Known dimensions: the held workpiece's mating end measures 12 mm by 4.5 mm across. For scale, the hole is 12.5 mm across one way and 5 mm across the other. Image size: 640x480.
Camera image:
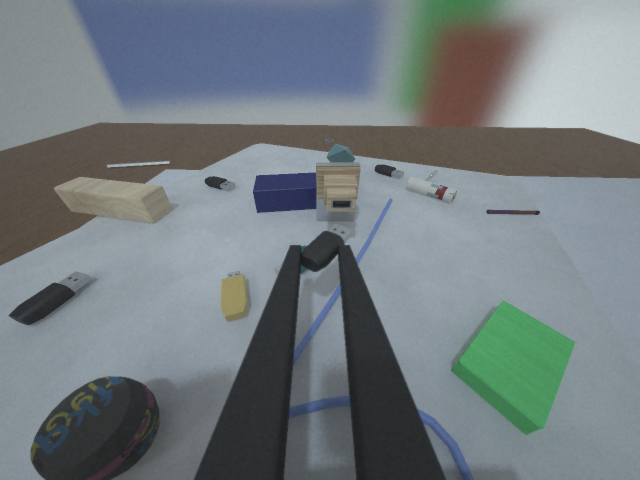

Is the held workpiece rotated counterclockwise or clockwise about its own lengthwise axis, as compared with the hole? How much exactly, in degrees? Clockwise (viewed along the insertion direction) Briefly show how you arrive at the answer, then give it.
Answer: Across its tip, its midline runs from [334, 226] to [352, 232]
Matched to the hole, that would run from [334, 226] to [352, 232]
So it's rolled about 0°
Answer: 0°

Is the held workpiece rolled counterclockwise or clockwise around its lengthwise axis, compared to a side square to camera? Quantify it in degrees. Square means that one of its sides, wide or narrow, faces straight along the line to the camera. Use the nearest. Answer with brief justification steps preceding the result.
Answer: Across its tip, its midline runs from [334, 226] to [352, 232]
Square to the camera, that would run from [336, 222] to [350, 236]
So it's rolled about 32° counterclockwise
Answer: Counterclockwise, 32°

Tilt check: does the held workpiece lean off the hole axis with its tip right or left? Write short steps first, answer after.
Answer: Tip at [343, 229]
30 mm back along its center line: [315, 257]
If it were straight, that would be at [348, 265]
The difference has a component of 32.2 px left
At about 1.97 px/mm, that's 32.2 / 1.97 = 16.3 mm
Its back end leans asin(16.3 / 30) = 33° that way, so its tip points right
Answer: Right

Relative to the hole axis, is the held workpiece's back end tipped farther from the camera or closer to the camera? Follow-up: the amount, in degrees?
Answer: Closer, 7°
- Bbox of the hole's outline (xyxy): [332, 201, 350, 207]
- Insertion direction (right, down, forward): [0.00, -0.63, 0.78]
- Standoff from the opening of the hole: 30.0 mm
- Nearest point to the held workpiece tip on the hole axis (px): [345, 229]
